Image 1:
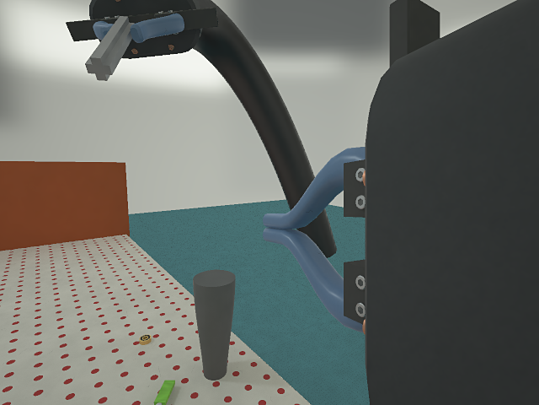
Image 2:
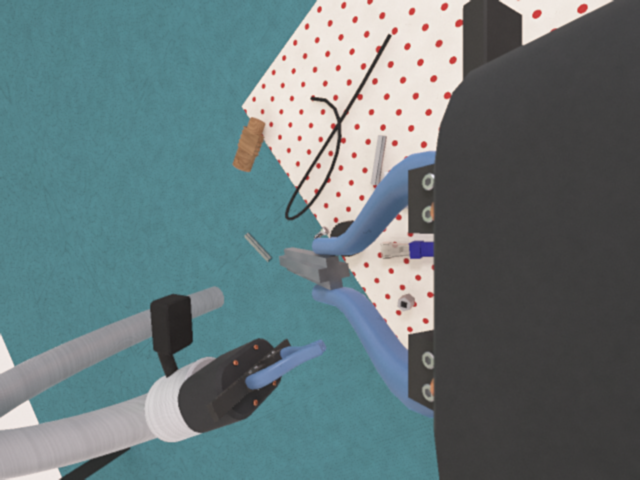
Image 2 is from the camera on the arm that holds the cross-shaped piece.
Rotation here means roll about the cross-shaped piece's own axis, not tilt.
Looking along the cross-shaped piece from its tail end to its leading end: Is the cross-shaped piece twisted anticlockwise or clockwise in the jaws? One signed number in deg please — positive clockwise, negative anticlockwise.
-10.1
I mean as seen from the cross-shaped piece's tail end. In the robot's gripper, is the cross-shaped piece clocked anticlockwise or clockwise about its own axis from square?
anticlockwise
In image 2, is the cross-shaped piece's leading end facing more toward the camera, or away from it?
away
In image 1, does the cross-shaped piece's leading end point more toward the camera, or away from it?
toward
